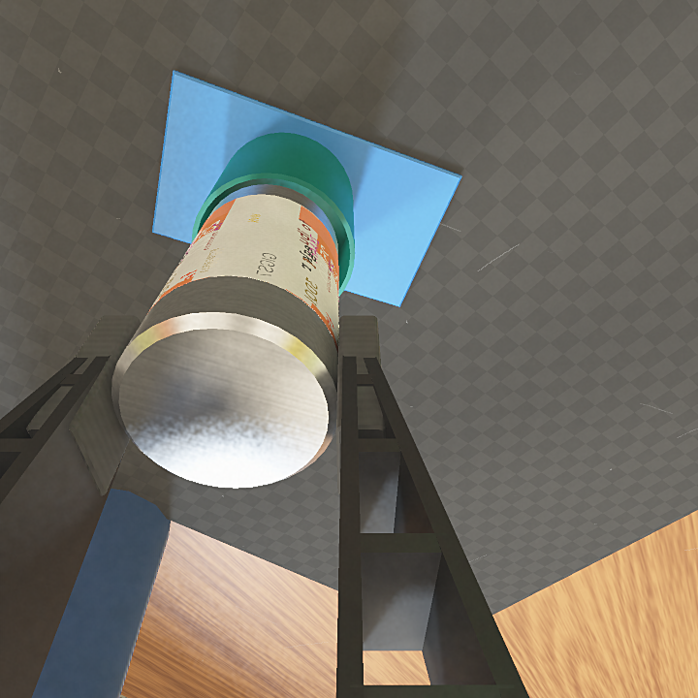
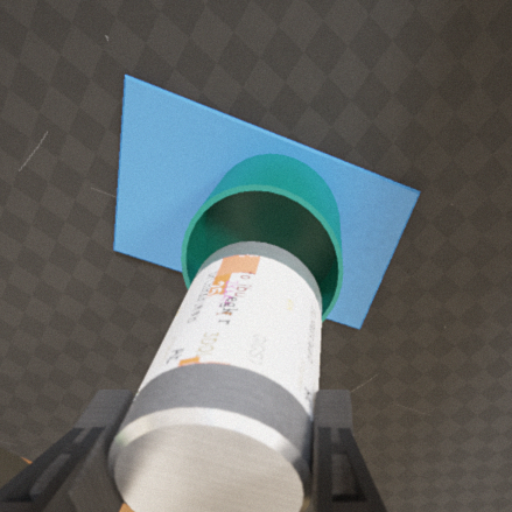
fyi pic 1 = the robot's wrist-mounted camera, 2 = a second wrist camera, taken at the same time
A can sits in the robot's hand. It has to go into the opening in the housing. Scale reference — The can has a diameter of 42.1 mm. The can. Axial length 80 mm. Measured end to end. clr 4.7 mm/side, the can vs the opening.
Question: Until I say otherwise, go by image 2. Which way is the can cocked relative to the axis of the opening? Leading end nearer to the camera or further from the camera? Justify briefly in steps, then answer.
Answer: If it were straight, the can would be seen about 26° from end-on
It's seen about 29° from end-on
Its rear end leans 29 - 26 = 3° further from the camera, so its leading end points nearer to the camera
=> nearer

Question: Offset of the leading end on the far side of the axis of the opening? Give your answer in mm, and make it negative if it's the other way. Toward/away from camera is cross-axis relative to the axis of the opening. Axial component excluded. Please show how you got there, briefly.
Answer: Image 2: leading end at (258, 302), opening at (262, 272)
Image 1: leading end at (271, 250), opening at (274, 254)
Let g be the gap along the axis, d the offset away from image 2's camera, and s the offset to the right in image 2
s ≈ 1.2 mm
In image 2 it looks 9.4 mm out along the axis: 0.39 g + 0.92 d - 0.01 s = 9.4
In image 1 it looks -1.2 mm out along the axis: 0.45 g - 0.89 d - 0.02 s = -1.2
Solving: g = 9.6 mm, d = 6.2 mm
=> 6.2
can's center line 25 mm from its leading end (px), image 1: (262, 285)
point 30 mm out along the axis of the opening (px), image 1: (262, 300)
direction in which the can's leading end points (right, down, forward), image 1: [-0.02, -0.55, 0.84]
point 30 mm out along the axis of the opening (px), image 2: (251, 312)
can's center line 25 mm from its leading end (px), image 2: (248, 343)
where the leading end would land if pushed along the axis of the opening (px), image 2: (261, 290)
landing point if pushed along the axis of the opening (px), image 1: (275, 237)
